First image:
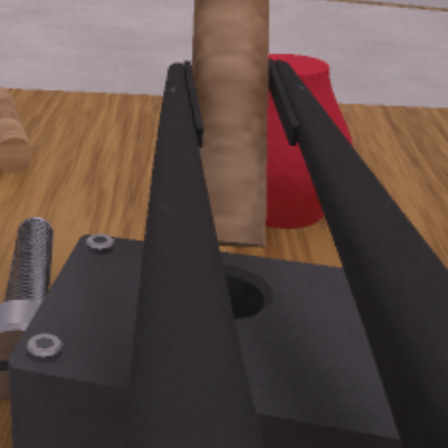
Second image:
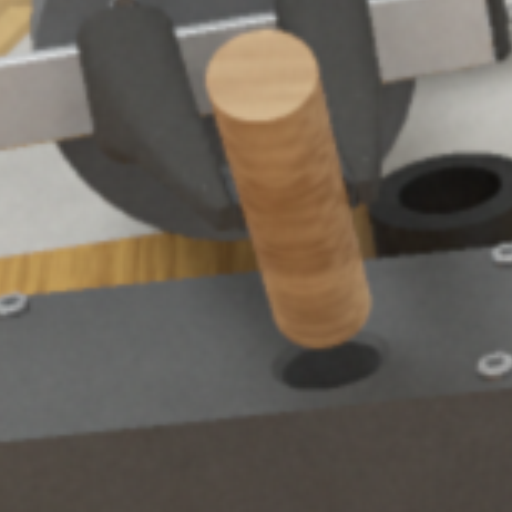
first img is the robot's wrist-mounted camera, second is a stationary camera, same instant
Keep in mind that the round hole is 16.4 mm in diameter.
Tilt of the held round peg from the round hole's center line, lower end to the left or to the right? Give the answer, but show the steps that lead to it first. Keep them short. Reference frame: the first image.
Lower end at (224, 244)
30 mm back along its center line: (228, 94)
If it were straight, that would be at (233, 98)
The difference has a component of 5.1 px to the left
At about 5.26 px/mm, that's 5.1 / 5.26 = 1.0 mm
Its tail end leans asin(1.0 / 30) = 2° that way, so its lower end points to the right
Answer: Right
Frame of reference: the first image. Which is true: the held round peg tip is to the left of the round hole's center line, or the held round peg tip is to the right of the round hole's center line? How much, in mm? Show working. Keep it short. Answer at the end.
Lower end at (224, 244), round hole at (223, 290)
Gap along the axis ≈ 10.3 mm
Pushed straight in, it lands at (221, 289)
Its miss has a component of 1.6 px to the left
Scale that way ≈ 5.11 px/mm
Offset = 1.6 / 5.11 = 0.3 mm
Answer: Left, 0.3 mm
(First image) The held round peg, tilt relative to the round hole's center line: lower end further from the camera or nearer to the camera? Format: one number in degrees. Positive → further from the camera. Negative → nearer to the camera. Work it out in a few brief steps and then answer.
If it were straight, the held round peg would be seen about 61° from end-on
It's seen about 93° from end-on
Its tail end leans 93 - 61 = 32° further from the camera, so its lower end points nearer to the camera
Answer: -32
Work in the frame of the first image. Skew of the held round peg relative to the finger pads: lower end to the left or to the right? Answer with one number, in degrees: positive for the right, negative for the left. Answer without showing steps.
-5
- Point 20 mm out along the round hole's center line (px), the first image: (228, 199)
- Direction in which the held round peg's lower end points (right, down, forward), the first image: [-0.07, 0.97, -0.23]
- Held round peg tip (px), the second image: (322, 305)
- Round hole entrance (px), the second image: (330, 359)
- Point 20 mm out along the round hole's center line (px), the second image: (310, 254)
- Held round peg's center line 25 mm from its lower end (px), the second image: (302, 229)
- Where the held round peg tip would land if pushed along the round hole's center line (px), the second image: (332, 359)
